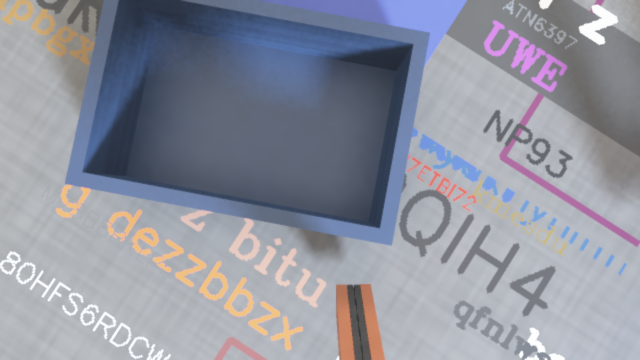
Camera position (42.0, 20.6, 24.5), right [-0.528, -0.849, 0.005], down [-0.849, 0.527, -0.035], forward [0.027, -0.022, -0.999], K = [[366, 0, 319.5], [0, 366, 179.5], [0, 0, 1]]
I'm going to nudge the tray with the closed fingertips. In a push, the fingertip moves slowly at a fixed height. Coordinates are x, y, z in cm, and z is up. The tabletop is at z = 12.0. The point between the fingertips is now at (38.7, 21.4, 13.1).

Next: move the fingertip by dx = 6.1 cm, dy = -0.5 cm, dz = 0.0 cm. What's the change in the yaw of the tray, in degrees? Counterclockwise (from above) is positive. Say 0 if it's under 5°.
12

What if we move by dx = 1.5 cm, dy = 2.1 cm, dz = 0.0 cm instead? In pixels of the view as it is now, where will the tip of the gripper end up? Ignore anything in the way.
(269, 293)

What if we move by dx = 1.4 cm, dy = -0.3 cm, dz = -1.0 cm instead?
(335, 247)

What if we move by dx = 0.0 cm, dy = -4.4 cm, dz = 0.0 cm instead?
(472, 221)

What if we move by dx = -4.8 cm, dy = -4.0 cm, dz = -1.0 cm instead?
(526, 348)

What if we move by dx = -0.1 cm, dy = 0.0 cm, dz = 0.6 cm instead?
(356, 305)

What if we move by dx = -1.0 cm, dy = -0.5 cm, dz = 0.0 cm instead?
(382, 316)
